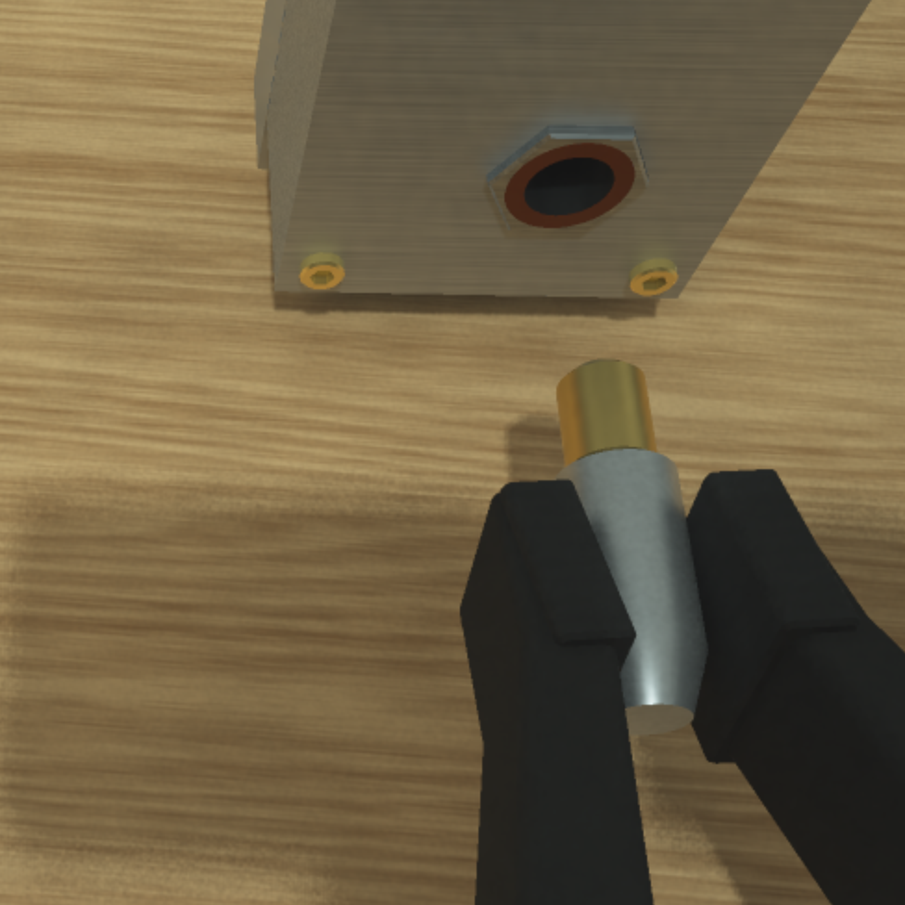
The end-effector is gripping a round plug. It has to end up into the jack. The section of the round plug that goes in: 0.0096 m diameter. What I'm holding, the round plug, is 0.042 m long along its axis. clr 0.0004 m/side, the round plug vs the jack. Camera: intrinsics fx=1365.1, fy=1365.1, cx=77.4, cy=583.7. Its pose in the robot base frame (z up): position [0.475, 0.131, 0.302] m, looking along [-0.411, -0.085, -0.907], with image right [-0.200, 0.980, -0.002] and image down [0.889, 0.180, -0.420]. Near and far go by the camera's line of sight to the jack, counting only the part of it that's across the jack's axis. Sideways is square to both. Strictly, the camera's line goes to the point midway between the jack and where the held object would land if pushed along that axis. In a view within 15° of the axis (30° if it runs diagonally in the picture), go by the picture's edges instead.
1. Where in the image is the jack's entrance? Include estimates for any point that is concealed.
(568, 187)

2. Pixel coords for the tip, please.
(598, 376)

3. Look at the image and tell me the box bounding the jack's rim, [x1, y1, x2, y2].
[524, 157, 614, 215]

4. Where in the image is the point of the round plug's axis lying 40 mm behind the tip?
(645, 702)

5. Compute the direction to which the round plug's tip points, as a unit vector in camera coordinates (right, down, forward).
[0.06, -0.89, 0.45]

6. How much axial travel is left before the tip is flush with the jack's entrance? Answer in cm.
2.58 cm

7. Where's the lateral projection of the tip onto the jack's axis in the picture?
(598, 366)

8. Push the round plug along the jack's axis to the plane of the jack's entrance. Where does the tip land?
(569, 197)

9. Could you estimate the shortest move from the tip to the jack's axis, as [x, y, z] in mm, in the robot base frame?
[0.1, -0.7, 1.8]

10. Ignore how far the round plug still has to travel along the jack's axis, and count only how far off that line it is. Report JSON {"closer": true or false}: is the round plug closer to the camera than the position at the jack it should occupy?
{"closer": false}

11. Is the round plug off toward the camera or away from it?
away

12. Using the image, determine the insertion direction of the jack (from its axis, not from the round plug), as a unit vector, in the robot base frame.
[-0.98, -0.18, 0.00]

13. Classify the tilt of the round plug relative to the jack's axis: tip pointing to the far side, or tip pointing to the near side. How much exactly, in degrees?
far side, 2.7°

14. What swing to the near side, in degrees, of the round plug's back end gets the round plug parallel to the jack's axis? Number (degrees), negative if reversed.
-2.7

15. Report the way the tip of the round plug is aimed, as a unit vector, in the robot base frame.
[-0.99, -0.14, -0.04]

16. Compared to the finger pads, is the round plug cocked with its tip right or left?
right

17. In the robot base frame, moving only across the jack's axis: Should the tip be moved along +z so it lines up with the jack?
yes
